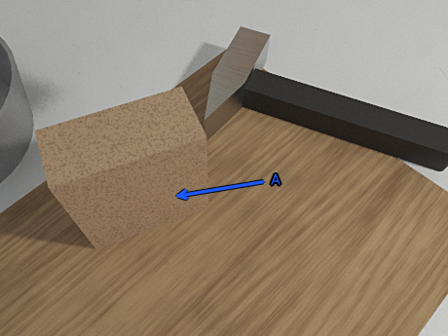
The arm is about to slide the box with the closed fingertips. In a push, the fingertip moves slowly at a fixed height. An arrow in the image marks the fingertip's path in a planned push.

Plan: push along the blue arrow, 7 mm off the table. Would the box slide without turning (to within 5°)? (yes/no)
yes
